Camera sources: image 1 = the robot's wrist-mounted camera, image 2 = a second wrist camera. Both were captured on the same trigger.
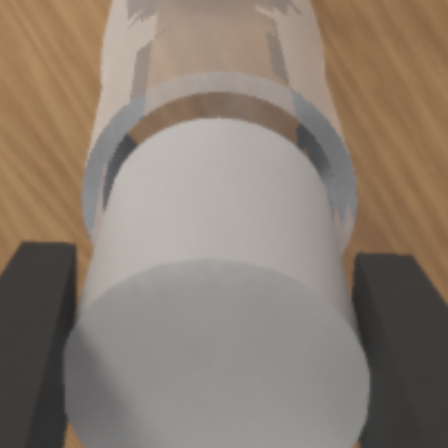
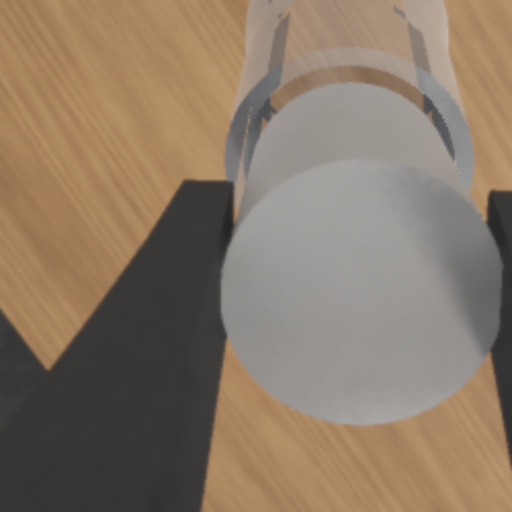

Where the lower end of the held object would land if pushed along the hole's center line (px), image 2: [349, 164]
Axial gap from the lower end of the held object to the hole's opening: 4 mm

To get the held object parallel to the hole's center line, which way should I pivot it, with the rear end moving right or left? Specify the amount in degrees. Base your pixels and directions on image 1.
2.4° right

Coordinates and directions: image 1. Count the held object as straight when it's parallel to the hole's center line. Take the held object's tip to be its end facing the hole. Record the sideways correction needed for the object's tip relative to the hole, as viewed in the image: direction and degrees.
Left, 2.4°
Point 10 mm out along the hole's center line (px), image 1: [220, 241]
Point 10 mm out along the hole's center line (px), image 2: [349, 202]
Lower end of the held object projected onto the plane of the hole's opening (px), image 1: [217, 200]
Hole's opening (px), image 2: [348, 163]
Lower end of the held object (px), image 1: [218, 215]
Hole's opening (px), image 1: [218, 200]
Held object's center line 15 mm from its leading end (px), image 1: [216, 294]
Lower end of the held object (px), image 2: [349, 178]
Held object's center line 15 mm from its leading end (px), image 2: [355, 230]

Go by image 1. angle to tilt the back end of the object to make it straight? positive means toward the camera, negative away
+5.6°

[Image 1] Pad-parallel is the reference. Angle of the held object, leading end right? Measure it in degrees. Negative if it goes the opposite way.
2.0
